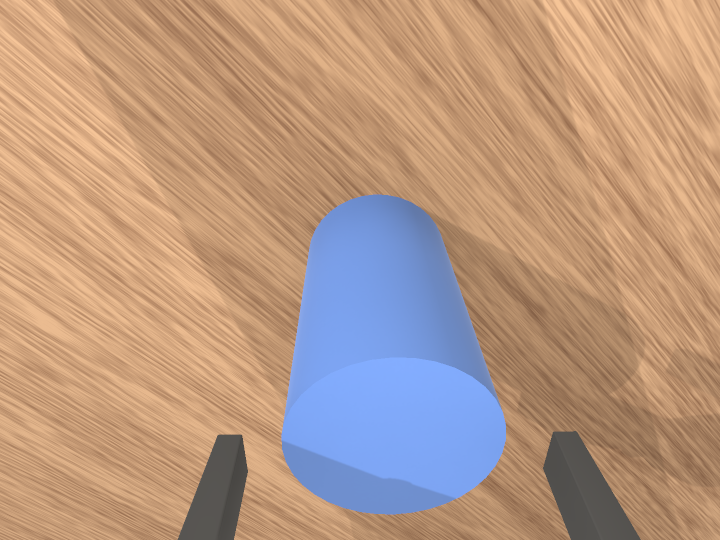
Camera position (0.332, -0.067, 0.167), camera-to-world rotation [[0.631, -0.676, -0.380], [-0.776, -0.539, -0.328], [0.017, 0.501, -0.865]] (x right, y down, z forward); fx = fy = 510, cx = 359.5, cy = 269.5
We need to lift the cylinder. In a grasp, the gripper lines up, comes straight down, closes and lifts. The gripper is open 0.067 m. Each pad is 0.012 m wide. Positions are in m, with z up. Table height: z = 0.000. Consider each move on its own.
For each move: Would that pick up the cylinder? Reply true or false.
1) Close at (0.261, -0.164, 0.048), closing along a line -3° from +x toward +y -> false
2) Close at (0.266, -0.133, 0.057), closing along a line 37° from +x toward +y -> true
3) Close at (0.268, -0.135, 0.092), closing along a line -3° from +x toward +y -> false
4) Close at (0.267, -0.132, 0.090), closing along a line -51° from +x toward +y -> false
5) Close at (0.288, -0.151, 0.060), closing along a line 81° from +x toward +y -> false
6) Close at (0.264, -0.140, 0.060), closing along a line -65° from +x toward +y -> true
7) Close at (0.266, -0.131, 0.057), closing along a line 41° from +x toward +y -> true
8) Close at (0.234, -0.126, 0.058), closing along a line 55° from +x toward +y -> false
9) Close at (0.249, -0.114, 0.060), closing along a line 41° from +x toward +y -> false
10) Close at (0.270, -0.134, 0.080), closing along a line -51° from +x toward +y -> true
